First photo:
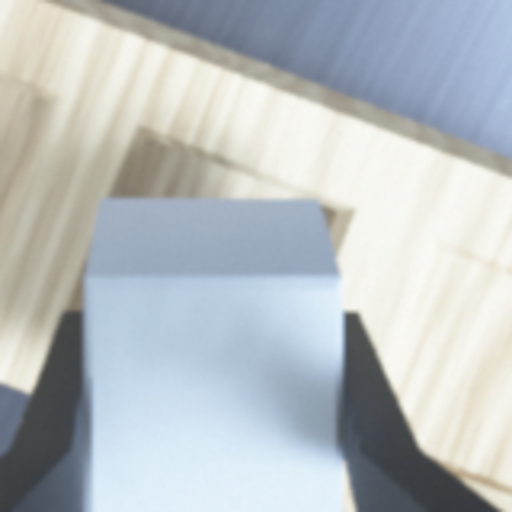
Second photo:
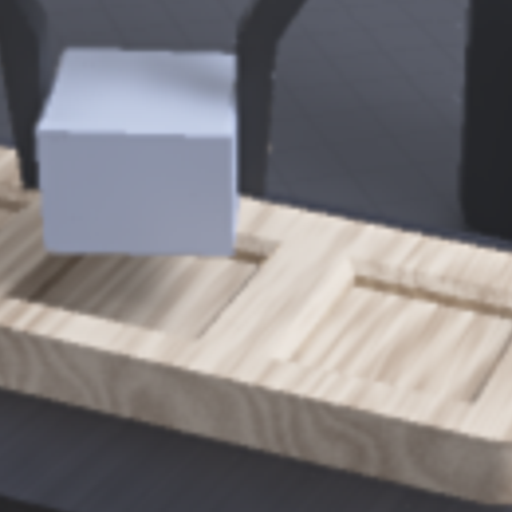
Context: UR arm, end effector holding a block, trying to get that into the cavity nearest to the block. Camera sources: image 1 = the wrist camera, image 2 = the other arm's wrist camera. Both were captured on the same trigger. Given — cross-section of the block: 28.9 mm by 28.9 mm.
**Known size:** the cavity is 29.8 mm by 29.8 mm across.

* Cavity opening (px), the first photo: (205, 276)
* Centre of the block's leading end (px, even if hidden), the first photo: (209, 303)
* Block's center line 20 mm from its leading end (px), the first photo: (213, 396)
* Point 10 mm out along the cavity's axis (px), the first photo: (206, 314)
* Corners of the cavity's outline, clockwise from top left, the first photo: (145, 142), (339, 216), (265, 410), (70, 336)
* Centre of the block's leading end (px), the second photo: (149, 213)
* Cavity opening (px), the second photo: (148, 268)
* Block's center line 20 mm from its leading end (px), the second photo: (145, 101)
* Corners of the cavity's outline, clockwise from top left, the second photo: (20, 293), (109, 211), (268, 245), (191, 332)
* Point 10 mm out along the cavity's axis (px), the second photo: (145, 215)
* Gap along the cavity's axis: 9.6 mm
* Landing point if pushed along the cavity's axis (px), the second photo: (151, 264)
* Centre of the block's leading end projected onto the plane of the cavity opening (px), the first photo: (208, 267)
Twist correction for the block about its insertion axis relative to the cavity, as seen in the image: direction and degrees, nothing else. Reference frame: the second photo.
clockwise 21°
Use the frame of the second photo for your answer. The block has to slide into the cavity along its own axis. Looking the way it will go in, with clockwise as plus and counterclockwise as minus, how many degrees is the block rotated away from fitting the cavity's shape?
-21°
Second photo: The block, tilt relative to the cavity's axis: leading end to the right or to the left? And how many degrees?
0 degrees
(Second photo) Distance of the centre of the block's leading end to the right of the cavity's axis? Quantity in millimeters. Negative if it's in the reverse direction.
0.6
